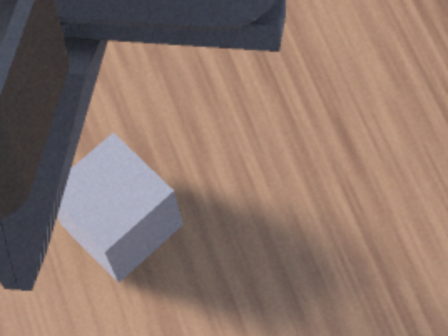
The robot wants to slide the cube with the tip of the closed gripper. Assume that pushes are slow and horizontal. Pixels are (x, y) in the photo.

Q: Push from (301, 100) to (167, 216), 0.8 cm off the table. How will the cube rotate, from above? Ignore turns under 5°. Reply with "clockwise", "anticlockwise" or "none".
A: clockwise
